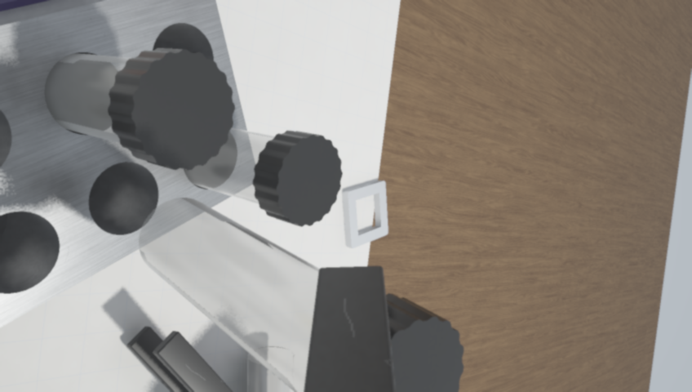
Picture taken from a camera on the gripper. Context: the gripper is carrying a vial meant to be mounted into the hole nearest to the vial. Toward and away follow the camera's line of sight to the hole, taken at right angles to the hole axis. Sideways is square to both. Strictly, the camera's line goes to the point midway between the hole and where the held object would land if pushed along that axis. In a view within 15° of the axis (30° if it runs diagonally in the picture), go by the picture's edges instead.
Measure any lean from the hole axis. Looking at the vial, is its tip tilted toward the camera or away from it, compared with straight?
away

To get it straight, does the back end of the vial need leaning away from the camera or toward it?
Away from the camera

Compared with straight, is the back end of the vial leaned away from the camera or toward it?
Toward the camera

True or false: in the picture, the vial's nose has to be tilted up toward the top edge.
False

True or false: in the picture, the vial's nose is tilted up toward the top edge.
True

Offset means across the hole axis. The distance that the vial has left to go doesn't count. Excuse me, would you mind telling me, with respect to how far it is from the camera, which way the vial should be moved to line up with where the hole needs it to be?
Farther from the camera

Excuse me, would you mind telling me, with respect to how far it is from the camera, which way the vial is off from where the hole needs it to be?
Too near the camera

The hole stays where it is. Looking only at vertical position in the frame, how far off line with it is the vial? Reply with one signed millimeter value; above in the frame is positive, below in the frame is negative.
-6 mm

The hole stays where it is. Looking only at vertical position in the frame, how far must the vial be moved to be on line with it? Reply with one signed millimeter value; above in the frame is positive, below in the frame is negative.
+6 mm

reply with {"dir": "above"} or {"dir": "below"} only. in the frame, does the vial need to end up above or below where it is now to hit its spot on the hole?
{"dir": "above"}
